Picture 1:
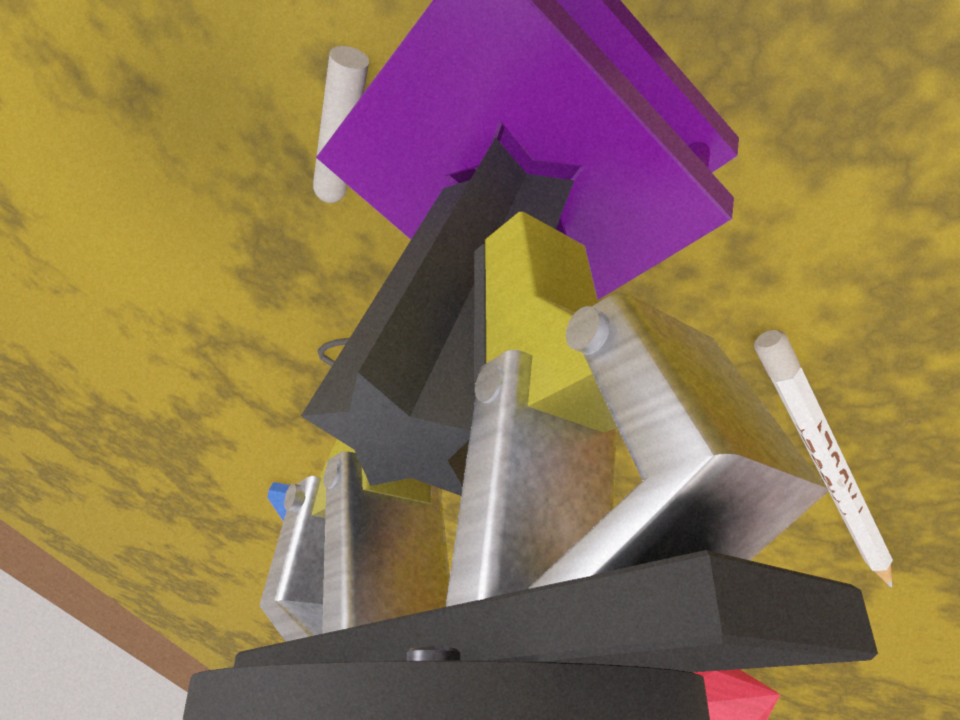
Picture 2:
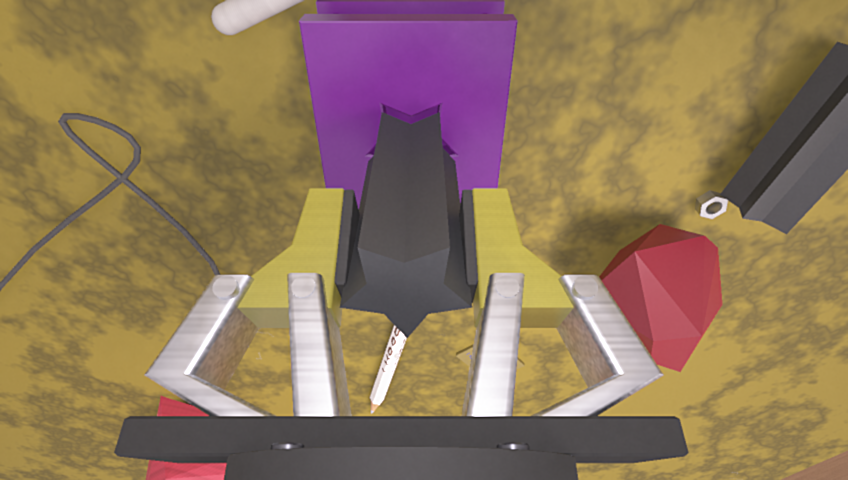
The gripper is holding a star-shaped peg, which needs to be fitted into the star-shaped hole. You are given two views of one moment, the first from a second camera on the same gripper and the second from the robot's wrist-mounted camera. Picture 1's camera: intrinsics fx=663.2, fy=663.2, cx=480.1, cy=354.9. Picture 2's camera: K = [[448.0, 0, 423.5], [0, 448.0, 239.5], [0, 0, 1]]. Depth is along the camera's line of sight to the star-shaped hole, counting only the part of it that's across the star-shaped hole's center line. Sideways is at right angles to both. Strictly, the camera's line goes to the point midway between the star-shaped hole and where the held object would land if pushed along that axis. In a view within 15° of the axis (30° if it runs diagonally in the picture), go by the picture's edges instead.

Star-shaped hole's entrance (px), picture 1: (516, 192)
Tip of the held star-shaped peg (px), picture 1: (510, 203)
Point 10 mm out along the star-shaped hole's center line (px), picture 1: (501, 221)
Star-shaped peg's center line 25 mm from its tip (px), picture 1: (470, 286)
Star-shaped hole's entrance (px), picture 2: (411, 142)
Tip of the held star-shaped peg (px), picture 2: (411, 148)
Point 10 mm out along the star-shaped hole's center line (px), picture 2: (410, 158)
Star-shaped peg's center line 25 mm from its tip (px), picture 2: (409, 195)
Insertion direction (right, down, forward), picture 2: [0.00, -0.63, 0.78]
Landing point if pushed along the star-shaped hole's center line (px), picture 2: (411, 142)
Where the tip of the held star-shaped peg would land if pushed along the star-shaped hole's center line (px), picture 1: (516, 192)
